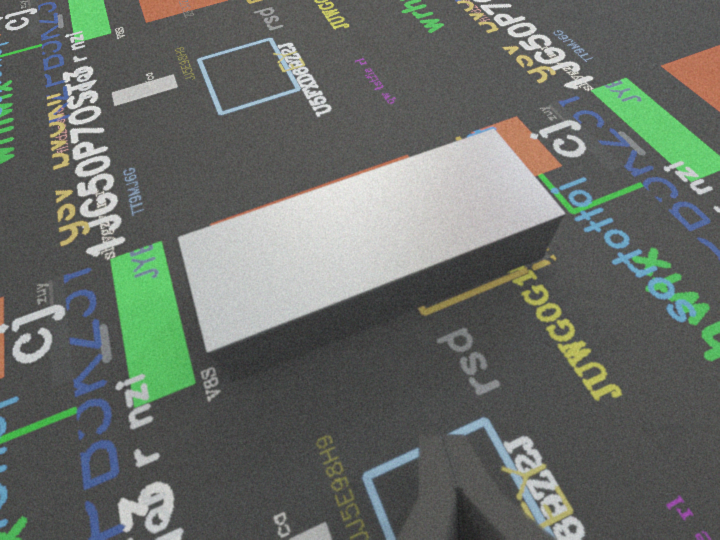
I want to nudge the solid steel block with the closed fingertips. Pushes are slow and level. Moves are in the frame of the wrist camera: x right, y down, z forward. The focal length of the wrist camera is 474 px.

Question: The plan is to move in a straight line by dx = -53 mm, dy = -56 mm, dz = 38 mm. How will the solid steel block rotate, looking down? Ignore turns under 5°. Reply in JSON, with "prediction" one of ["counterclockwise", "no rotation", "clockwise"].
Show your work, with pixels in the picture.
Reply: The push goes from (442, 469) to (246, 232).
In the picture, it goes mostly up.
The center of mass is at (371, 248). Projected to the push's height, it's at (371, 258).
The push's line passes left of the center of mass.
Pushing up, left of the center of mass, turns it clockwise.
Answer: {"prediction": "clockwise"}

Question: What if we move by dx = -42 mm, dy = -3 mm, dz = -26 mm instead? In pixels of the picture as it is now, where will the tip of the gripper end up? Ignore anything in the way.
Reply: (219, 515)
